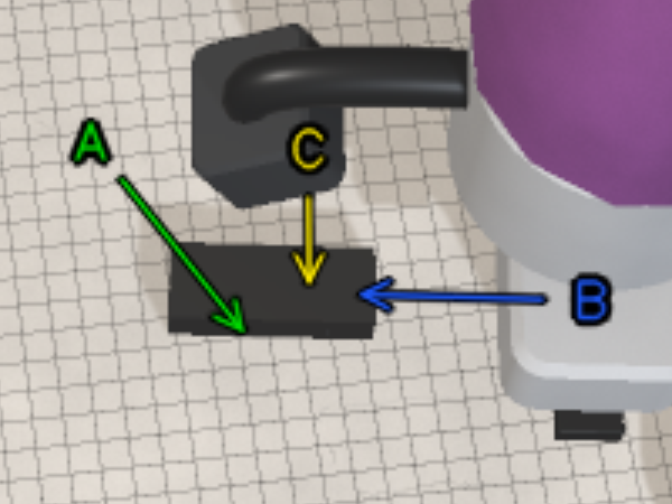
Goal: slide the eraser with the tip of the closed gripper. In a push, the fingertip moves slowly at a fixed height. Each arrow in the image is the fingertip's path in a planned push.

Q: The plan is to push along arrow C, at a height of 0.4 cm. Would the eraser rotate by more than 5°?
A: Yes.
